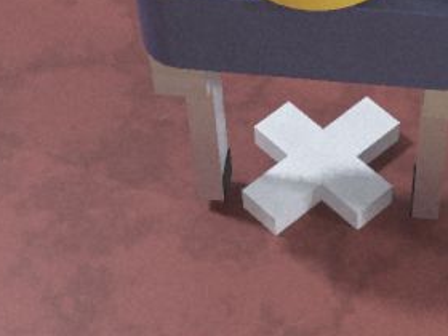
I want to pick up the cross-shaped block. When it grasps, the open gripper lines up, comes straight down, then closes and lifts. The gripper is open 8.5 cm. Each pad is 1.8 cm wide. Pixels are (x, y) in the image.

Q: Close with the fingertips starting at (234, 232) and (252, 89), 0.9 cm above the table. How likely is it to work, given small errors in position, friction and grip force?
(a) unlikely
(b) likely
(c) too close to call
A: a
